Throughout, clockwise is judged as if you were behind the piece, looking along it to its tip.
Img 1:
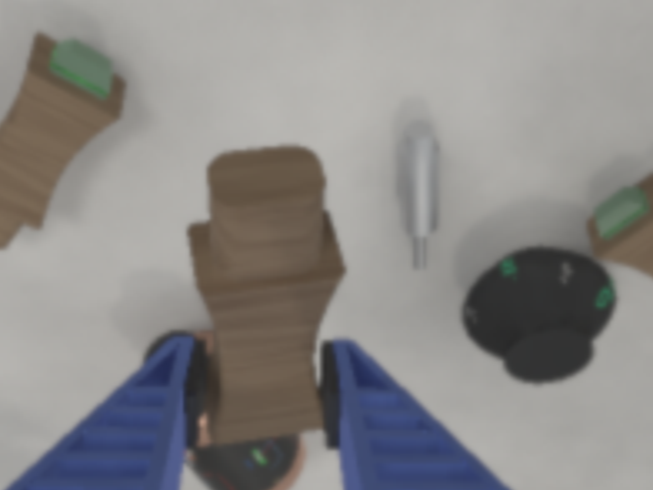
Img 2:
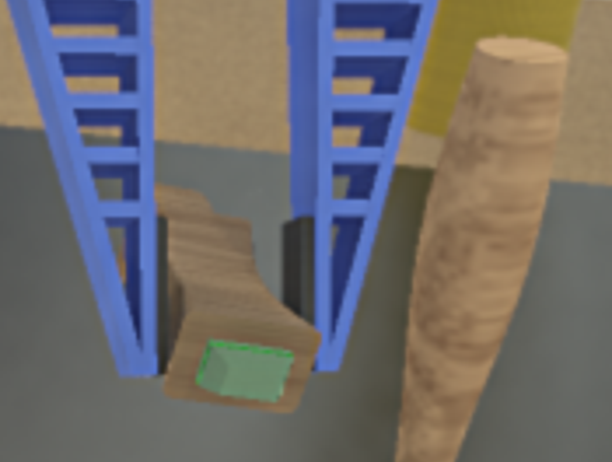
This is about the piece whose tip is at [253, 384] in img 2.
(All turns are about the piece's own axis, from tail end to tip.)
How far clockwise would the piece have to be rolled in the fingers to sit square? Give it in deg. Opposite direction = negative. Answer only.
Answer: 10
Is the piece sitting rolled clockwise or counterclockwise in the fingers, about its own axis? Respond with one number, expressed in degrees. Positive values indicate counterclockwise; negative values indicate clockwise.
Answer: 10
